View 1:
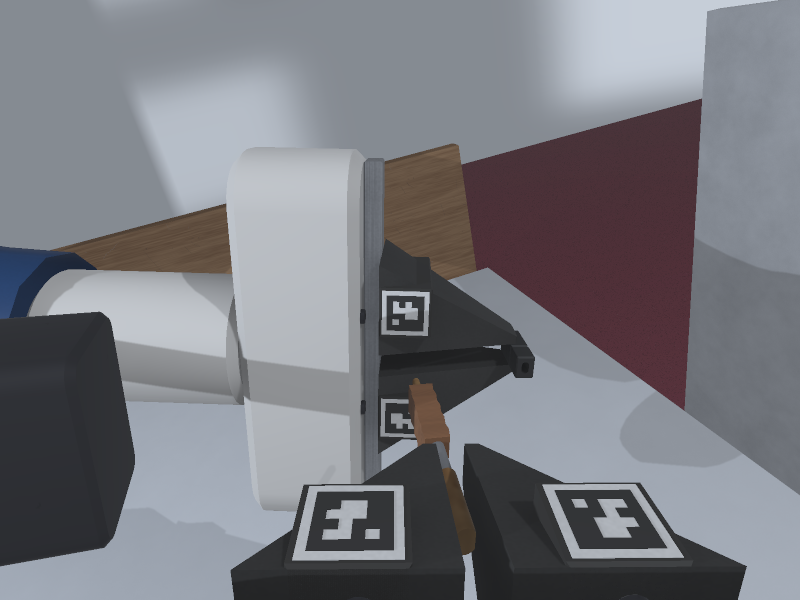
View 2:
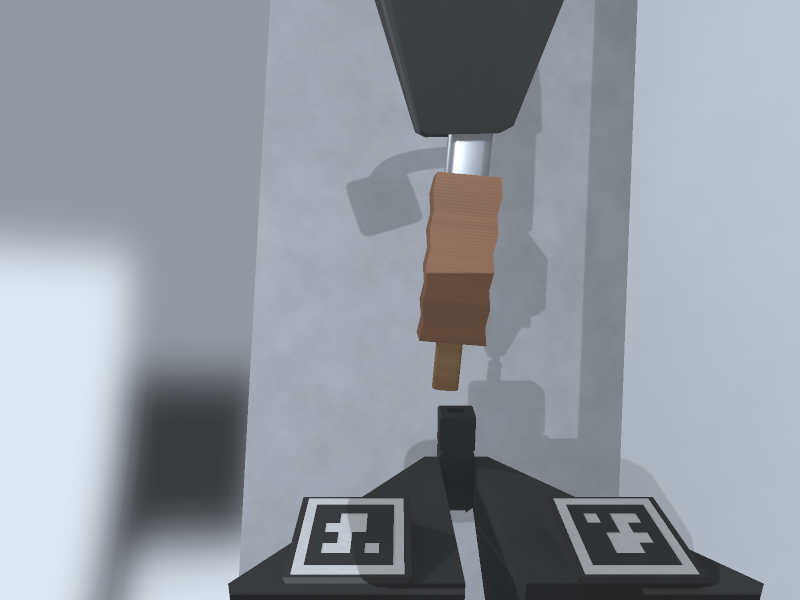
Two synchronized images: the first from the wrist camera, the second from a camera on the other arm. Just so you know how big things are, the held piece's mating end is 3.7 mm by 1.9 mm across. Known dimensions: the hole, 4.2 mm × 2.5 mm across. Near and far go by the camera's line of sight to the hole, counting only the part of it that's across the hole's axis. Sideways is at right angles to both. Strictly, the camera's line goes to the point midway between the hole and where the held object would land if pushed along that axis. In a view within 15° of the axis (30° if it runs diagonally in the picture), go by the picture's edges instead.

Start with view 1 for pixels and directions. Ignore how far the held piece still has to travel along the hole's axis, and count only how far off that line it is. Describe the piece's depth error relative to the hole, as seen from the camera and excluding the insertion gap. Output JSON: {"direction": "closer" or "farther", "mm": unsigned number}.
{"direction": "closer", "mm": 19.8}
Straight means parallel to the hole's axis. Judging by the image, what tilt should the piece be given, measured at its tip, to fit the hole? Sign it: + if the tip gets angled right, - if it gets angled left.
4.3°
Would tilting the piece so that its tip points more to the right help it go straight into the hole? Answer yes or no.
yes
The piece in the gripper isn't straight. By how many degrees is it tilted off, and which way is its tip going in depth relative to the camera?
7.0°, tip toward the camera
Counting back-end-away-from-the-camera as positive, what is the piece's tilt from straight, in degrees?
7.0 degrees
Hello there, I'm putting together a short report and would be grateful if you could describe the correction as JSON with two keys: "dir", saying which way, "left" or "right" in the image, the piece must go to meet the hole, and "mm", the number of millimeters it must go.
{"dir": "right", "mm": 33.5}
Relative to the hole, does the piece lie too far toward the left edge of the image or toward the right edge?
It lies too far toward the left edge.
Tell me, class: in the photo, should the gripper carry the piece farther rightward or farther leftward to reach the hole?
It should carry it farther rightward.
